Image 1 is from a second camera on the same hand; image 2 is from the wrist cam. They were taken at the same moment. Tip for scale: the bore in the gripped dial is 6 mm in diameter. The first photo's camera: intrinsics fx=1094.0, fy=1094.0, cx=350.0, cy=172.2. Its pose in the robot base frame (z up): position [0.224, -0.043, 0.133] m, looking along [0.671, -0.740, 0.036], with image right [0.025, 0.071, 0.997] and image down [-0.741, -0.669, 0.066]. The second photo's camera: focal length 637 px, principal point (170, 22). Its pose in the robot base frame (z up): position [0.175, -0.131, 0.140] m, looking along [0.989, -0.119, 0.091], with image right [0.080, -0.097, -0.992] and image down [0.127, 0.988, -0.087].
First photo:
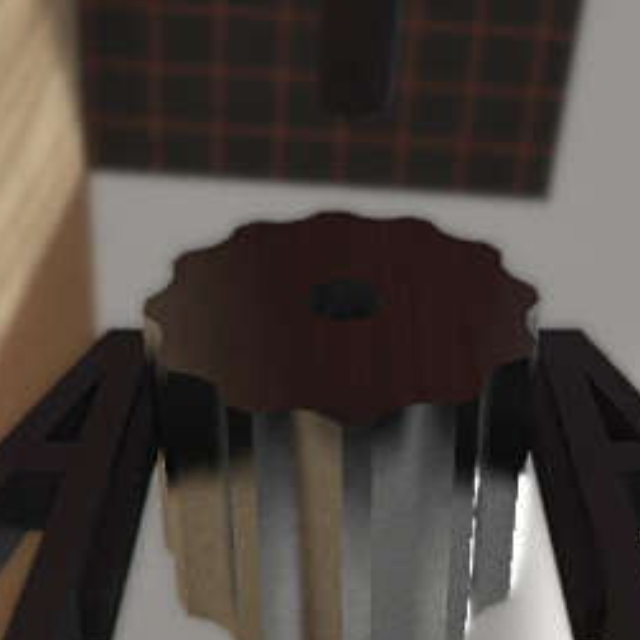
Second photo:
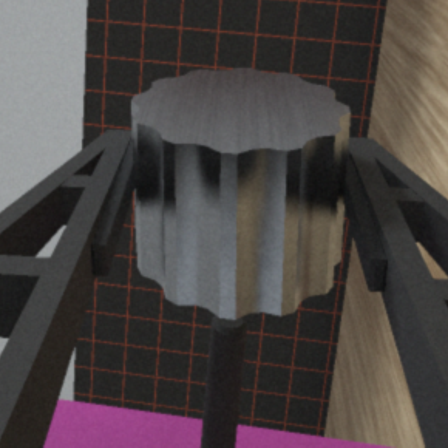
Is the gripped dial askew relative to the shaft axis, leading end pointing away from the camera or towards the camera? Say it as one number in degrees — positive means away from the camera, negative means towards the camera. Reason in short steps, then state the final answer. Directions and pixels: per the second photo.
If it were straight, the gripped dial would be seen about 62° from end-on
It's seen about 55° from end-on
Its rear end leans 62 - 55 = 7° towards the camera, so its leading end points away from the camera
So: 7
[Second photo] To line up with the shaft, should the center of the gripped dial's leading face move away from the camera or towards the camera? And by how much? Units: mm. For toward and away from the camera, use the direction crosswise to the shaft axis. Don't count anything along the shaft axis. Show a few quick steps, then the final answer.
The second photo: leading end at (236, 247), shaft at (229, 319)
The first photo: leading end at (342, 299), shaft at (354, 105)
Let g be the gap along the axis, d the offset away from the second photo's camera, and s the offset to the right in the second photo
s ≈ -0.1 mm
In the second photo it looks 9.7 mm out along the axis: 0.84 g + 0.55 d = 9.7
In the first photo it looks 14.5 mm out along the axis: 0.88 g - 0.47 d + 0.04 s = 14.5
Solving: g = 14.3 mm, d = -4.2 mm
So: away, 4.2 mm
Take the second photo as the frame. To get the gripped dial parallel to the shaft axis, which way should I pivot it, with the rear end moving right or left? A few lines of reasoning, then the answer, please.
Leading end at (236, 247)
20 mm back along its center line: (237, 121)
If it were straight, that would be at (248, 116)
The difference has a component of 10.0 px left
At about 7.18 px/mm, that's 10.0 / 7.18 = 1.4 mm
Its rear end leans asin(1.4 / 20) = 4° that way, so its leading end points right
So: right
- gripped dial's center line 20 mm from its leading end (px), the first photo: (343, 505)
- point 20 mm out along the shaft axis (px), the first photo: (335, 322)
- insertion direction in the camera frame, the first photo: [0.07, -0.85, -0.53]
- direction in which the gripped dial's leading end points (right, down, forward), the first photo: [0.00, -0.91, -0.43]
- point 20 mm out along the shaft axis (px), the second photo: (241, 199)
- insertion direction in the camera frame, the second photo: [-0.07, 0.99, 0.15]
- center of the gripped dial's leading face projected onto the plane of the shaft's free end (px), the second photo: (227, 336)
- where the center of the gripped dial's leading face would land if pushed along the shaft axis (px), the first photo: (357, 134)
